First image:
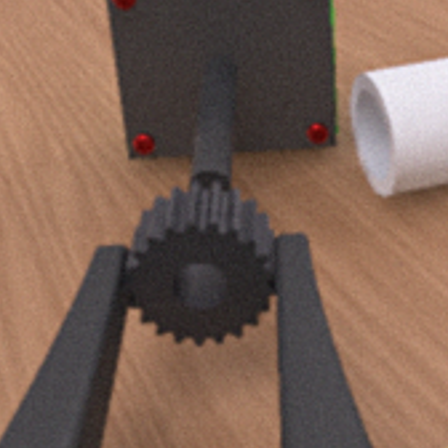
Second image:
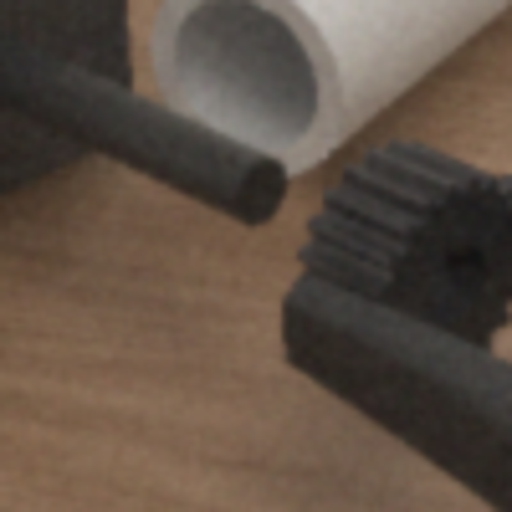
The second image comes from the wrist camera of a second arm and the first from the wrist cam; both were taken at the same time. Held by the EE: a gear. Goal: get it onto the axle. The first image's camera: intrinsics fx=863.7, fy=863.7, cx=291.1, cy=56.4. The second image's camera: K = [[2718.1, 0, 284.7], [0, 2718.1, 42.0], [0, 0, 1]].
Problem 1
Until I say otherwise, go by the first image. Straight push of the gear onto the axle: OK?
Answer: Yes. It's lined up and straight, so slide it straight on.
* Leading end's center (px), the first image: (204, 242)
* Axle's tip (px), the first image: (209, 188)
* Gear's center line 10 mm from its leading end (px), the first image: (201, 274)
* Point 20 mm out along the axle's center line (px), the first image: (204, 242)
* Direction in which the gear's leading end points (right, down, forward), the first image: [-0.04, -0.39, 0.92]
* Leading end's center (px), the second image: (374, 246)
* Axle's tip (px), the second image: (261, 192)
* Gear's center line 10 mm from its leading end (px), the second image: (433, 274)
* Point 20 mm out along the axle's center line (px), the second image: (374, 246)
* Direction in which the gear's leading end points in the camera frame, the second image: [-0.70, -0.29, 0.65]
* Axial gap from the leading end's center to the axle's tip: 20 mm
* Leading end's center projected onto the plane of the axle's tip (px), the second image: (261, 192)
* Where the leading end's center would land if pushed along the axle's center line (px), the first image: (209, 188)
